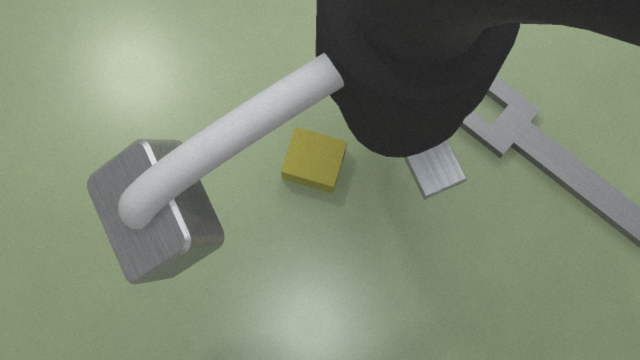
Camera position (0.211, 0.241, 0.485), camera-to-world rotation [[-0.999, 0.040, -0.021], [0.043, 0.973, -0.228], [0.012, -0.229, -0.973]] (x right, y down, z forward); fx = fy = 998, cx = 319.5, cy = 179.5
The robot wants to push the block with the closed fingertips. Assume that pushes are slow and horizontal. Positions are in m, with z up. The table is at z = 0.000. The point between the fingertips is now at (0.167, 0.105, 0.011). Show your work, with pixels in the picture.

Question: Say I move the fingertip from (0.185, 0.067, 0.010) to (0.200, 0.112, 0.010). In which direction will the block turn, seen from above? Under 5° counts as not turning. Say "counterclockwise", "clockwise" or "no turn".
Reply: Center of mass: (314, 160)
Path: (346, 57) to (319, 143)
The line of the push goes through the center of mass.
That leaves almost no lever to turn it.
Answer: no turn
